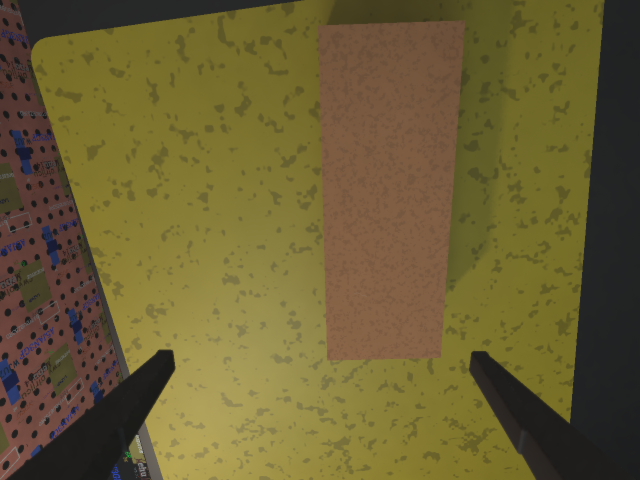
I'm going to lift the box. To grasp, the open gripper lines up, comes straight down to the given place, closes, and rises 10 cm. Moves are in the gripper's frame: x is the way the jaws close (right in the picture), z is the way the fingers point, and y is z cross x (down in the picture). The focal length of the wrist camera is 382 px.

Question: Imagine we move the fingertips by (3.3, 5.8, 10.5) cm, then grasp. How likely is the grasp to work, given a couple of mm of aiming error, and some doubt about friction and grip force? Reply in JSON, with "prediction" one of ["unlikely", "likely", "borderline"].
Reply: {"prediction": "unlikely"}
